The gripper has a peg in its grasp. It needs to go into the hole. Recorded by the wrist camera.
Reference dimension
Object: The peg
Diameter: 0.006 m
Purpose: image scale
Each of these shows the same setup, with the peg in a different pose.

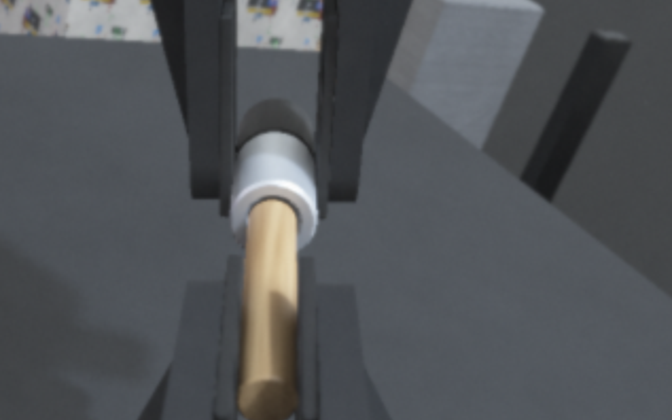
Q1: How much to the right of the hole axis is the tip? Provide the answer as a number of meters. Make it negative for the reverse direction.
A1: 0.000
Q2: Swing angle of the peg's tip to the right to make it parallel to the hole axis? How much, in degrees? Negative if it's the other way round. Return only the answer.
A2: 0
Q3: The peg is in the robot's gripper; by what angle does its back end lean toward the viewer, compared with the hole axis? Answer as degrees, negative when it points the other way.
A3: 0
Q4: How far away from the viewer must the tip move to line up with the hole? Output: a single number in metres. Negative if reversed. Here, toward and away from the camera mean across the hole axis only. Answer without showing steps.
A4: 0.000
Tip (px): (271, 221)
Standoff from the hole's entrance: 0.000 m

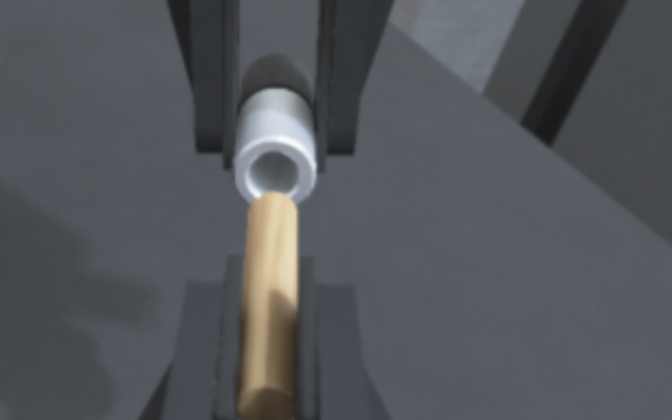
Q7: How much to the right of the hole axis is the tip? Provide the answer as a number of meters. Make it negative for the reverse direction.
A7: 0.000
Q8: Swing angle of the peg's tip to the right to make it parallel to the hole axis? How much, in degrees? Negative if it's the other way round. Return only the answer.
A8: 0
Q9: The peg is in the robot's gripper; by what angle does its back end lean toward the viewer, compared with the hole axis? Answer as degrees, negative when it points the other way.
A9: 0
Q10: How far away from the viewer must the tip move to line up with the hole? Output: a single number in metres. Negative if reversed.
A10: 0.000
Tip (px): (272, 212)
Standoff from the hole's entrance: 0.010 m

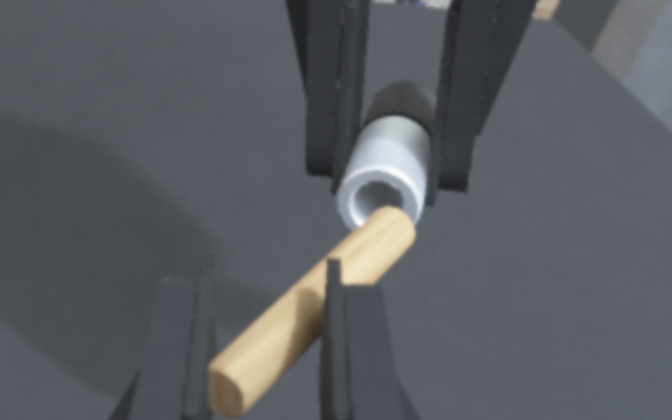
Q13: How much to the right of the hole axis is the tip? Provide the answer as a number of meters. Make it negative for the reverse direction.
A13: 0.003
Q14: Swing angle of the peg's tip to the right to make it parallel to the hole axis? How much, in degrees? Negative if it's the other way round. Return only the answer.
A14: -18
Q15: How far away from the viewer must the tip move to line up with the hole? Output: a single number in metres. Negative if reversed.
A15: 0.002
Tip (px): (392, 228)
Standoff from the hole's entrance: 0.009 m

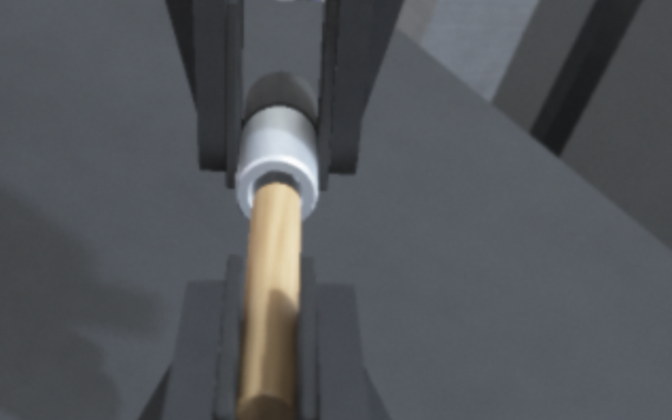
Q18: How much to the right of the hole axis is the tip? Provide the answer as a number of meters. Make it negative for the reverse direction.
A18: 0.000
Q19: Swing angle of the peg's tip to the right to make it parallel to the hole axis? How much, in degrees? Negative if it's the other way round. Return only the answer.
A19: 0
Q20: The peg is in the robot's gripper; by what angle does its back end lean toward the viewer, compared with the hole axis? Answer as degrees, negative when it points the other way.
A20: -3
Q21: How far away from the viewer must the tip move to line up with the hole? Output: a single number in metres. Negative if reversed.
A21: 0.004
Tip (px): (276, 203)
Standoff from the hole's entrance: 0.010 m

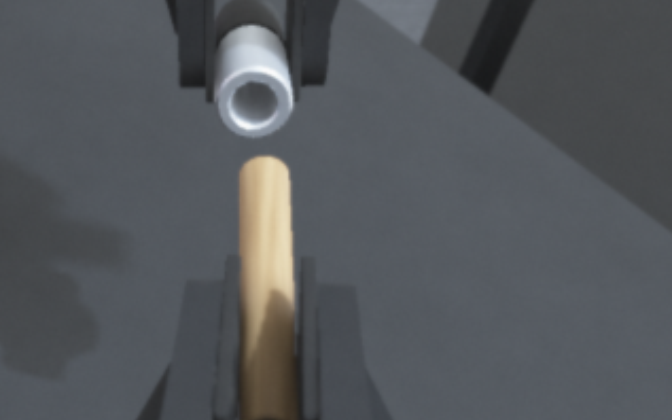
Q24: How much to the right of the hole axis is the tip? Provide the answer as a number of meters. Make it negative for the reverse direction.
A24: 0.000
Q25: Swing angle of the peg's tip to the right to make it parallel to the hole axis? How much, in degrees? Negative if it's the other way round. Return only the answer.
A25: -3
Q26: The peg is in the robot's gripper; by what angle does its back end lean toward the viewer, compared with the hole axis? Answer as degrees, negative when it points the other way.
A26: -12
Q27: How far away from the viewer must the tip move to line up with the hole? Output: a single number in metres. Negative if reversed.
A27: 0.004
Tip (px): (263, 174)
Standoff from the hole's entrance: 0.028 m

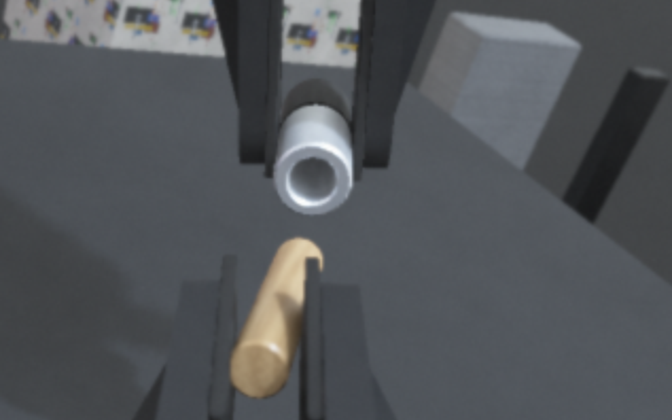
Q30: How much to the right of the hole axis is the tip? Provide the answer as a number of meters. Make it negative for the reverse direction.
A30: -0.001
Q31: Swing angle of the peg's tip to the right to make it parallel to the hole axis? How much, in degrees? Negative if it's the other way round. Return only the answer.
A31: -5
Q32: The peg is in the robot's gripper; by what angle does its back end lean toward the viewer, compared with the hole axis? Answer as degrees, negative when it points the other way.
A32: 11
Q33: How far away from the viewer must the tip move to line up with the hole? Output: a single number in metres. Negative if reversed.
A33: -0.003
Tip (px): (298, 261)
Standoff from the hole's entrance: 0.019 m

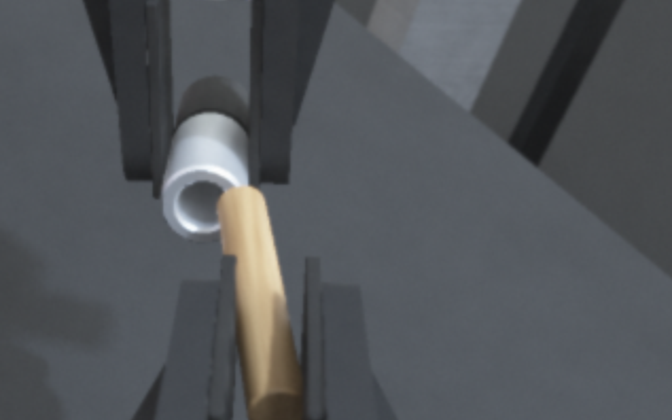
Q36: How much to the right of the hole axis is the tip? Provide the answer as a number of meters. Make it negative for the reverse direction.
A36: 0.005
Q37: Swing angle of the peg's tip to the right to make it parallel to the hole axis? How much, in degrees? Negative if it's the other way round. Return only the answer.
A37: 8
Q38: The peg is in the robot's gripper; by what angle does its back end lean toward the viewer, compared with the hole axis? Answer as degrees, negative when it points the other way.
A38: -2
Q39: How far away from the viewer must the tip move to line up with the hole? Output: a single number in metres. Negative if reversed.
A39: 0.002
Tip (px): (240, 205)
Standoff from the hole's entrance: 0.002 m

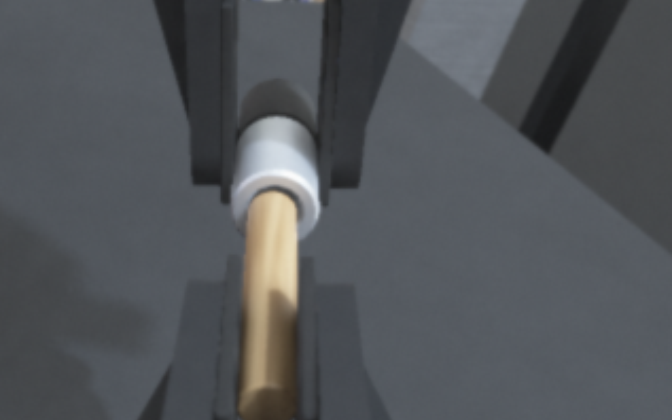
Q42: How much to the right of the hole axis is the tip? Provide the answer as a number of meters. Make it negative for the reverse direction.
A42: 0.000
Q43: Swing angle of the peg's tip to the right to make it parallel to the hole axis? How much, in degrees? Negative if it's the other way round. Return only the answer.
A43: 0
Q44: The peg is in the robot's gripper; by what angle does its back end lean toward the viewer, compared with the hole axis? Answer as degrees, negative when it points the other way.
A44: 0
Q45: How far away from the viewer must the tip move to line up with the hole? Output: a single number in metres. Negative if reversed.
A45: 0.000
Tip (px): (272, 212)
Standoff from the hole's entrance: 0.000 m
